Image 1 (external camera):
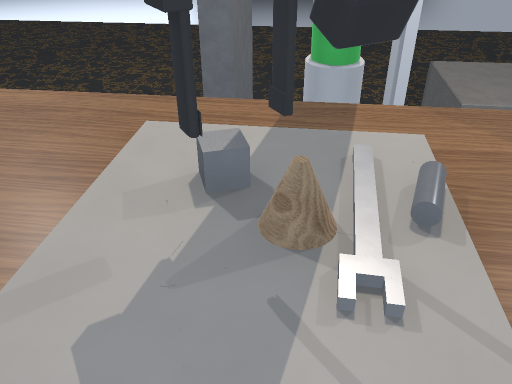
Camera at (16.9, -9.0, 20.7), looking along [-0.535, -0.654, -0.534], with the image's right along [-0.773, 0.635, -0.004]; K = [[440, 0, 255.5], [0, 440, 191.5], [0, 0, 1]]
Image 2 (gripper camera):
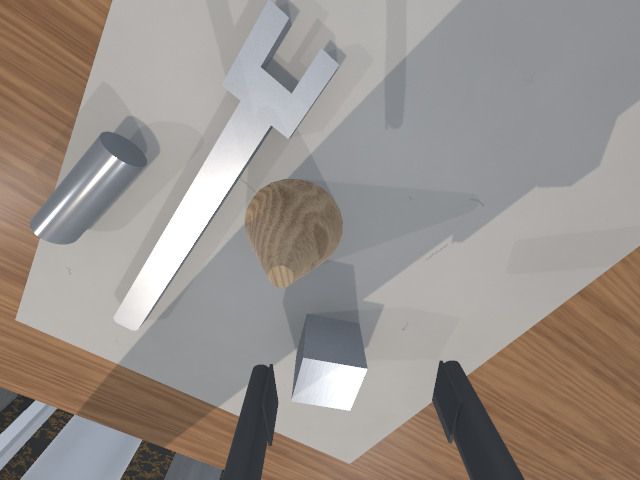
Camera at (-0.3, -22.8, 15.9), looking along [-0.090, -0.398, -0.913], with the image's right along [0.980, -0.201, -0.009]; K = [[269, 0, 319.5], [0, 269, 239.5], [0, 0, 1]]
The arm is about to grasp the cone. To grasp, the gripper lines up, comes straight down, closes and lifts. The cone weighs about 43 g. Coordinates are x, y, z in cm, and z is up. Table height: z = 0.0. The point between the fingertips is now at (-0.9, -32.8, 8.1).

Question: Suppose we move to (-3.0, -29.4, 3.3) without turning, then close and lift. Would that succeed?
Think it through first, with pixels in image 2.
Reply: Open fingertips: (234, 265) and (358, 262)
Their height above the table: 3.3 cm
Way in: clear.
The fingers overlap it by 2.5 cm from their tips.
Width at the pads: 3.2 cm
Once gripped, the pads press on it about 25° from head-on.
Weight: about 43 g
Center of mass: (290, 239), 0.5 cm horizontally from the middle of where it's gripped
The pads can hold that.
Answer: Yes
